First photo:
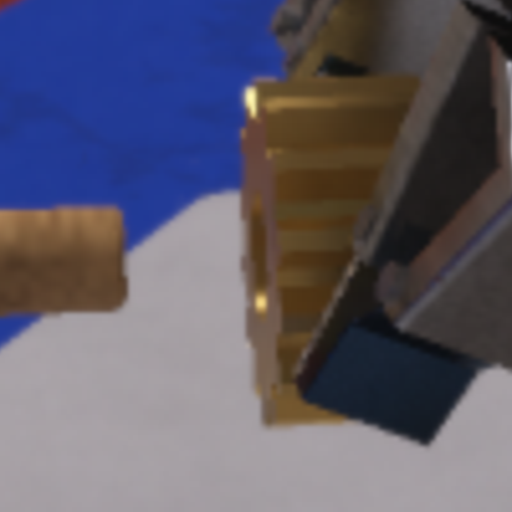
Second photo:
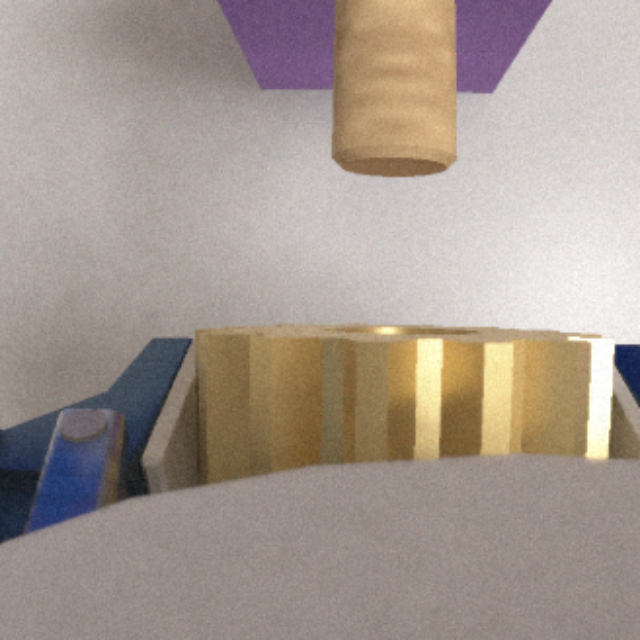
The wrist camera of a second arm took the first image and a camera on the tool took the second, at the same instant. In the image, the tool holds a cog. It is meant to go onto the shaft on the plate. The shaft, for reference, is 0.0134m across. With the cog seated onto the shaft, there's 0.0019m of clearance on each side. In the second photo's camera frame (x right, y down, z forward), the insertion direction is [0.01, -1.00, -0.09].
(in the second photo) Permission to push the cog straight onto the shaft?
Yes. It's lined up and straight, so push it straight on.
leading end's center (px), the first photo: (259, 256)
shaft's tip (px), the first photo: (123, 258)
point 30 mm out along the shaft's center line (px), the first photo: (356, 247)
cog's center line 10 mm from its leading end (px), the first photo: (336, 252)
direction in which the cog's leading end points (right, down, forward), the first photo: [-1.00, 0.05, -0.06]
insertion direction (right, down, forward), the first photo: [-1.00, 0.05, -0.06]
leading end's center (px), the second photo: (404, 330)
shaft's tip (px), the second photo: (394, 167)
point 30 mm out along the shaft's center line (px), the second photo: (390, 445)
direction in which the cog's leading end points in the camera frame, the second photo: [0.01, -1.00, -0.09]
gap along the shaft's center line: 17.6 mm
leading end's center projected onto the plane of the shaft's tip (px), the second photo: (405, 170)
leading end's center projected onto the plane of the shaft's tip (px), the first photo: (123, 262)
